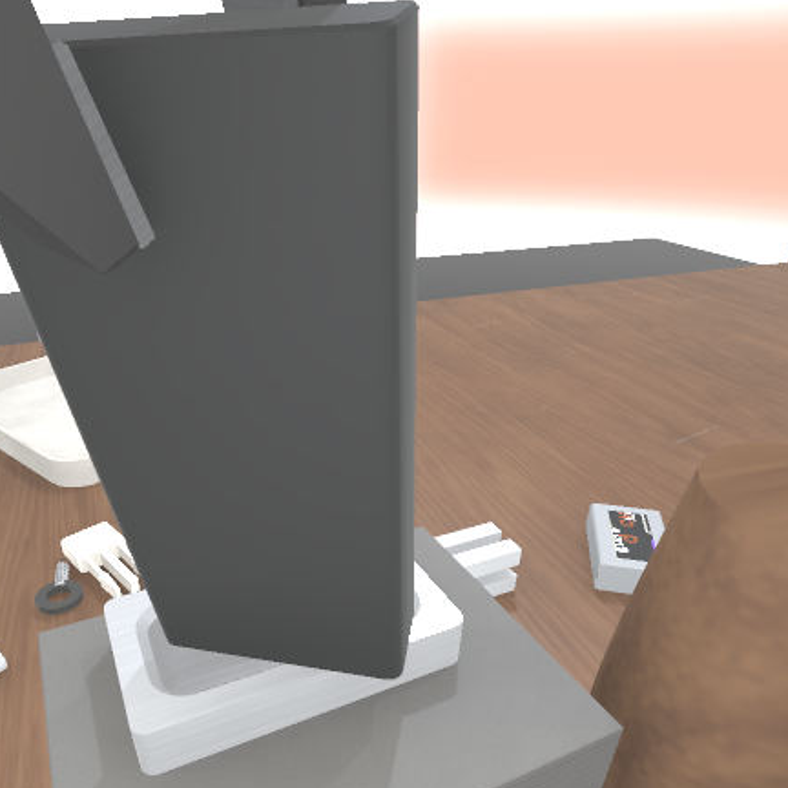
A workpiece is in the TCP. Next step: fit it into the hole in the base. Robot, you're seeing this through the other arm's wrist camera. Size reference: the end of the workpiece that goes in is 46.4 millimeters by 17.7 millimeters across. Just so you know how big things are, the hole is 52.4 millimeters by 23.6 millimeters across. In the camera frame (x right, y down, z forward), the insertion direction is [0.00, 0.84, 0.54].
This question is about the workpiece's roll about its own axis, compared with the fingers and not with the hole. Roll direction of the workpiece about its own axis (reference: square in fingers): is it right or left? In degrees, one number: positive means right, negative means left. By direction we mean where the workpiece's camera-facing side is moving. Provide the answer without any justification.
26
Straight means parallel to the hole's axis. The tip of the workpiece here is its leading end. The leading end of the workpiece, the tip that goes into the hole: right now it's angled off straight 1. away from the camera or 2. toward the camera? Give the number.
1
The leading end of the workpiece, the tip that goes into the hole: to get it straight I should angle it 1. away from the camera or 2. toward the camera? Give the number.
2
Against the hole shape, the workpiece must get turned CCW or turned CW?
CCW
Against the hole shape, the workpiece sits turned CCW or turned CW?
CW
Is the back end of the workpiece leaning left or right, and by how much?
Left, 5°
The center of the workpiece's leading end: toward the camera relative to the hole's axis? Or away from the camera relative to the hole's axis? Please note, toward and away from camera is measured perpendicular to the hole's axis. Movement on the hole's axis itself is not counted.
toward
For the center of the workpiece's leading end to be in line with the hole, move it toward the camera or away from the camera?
away
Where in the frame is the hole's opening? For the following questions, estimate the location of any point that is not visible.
[281, 611]
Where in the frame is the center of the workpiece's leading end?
[290, 625]
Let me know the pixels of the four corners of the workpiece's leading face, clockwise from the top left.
[198, 578], [412, 607], [399, 680], [165, 643]
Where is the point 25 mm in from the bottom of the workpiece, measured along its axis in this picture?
[272, 534]
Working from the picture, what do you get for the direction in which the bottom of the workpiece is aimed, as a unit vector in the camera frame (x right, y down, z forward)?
[0.07, 0.74, 0.67]
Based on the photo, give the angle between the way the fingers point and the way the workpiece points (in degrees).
17
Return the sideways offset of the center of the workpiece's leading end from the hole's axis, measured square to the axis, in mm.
6.8
